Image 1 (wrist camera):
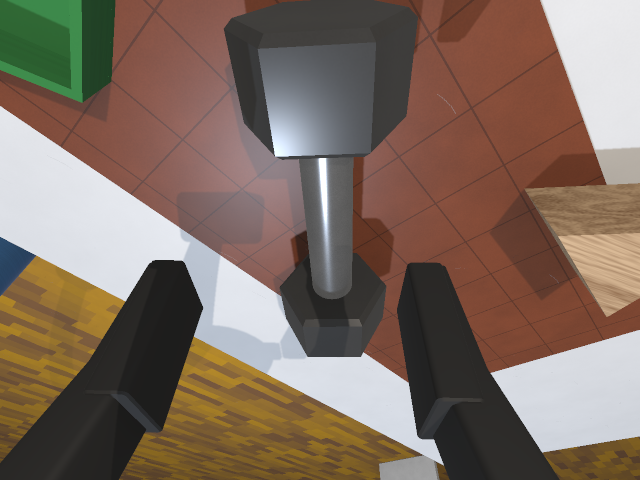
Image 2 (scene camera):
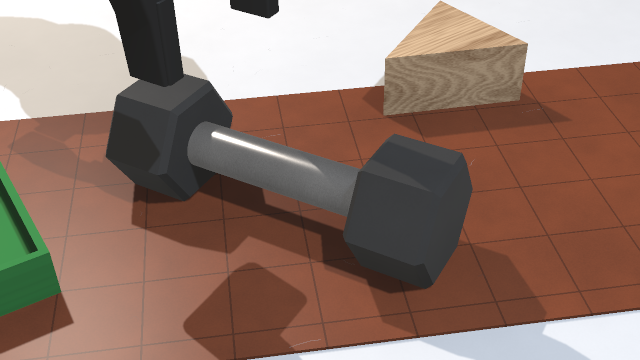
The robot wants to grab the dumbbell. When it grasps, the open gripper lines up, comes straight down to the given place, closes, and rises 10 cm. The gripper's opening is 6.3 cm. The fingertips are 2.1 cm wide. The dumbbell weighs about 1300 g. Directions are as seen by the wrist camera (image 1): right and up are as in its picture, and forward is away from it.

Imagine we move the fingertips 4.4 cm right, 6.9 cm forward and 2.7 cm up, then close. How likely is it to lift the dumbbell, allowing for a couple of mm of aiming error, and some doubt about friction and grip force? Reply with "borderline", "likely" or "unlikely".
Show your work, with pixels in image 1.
Open fingertips: (331, 214) and (456, 214)
Their height above the table: 2.7 cm
Way in: a finger hits the dumbbell at (329, 248).
Answer: unlikely

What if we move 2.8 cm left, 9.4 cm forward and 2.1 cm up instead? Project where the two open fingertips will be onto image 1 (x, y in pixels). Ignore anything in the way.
(206, 227) and (314, 228)
